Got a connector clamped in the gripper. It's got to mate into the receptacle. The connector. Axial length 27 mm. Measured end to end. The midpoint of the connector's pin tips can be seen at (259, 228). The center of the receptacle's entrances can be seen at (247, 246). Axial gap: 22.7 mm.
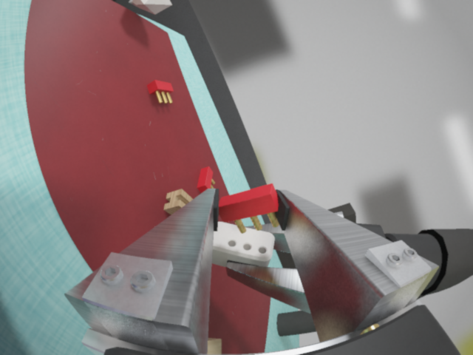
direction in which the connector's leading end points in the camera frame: [0.41, 0.86, 0.31]
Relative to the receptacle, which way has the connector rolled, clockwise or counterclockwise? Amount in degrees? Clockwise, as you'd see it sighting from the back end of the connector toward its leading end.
counterclockwise, 1 deg
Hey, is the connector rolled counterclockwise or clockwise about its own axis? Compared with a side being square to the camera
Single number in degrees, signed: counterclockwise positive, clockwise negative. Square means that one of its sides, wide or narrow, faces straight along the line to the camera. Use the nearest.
-25
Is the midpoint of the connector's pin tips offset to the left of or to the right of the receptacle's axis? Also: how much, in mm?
right, 6.1 mm
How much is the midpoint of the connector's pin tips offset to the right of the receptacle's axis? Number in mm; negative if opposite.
6.1
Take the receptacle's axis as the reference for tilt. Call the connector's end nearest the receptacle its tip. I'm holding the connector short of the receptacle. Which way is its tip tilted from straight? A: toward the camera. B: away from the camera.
A
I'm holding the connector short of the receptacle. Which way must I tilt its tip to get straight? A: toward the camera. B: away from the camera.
B
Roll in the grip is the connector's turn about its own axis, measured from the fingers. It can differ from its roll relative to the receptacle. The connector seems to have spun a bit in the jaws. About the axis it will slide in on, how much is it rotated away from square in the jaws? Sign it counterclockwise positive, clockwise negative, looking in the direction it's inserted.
-19°
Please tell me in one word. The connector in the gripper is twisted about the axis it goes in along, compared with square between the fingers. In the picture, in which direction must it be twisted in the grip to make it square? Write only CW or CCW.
CCW
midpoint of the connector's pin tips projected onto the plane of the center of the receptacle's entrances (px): (255, 247)
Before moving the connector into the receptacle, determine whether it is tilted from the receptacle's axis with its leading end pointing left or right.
right
